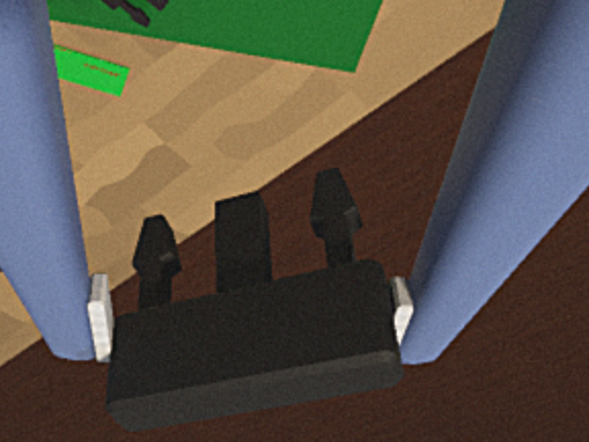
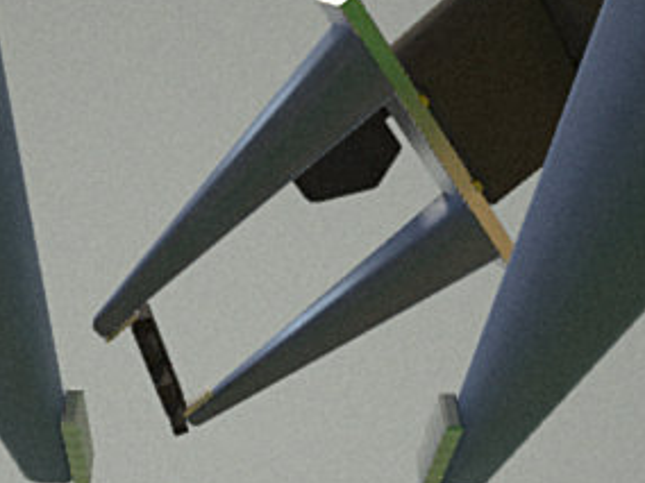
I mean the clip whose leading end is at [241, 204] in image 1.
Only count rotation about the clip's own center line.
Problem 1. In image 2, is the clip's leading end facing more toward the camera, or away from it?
toward

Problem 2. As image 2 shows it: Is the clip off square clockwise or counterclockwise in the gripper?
clockwise

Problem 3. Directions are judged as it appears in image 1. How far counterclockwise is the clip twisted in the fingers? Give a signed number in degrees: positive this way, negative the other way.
21

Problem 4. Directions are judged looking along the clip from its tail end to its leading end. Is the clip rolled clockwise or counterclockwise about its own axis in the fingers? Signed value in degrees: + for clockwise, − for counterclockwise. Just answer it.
-21

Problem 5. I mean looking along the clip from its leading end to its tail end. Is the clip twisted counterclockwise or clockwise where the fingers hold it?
clockwise
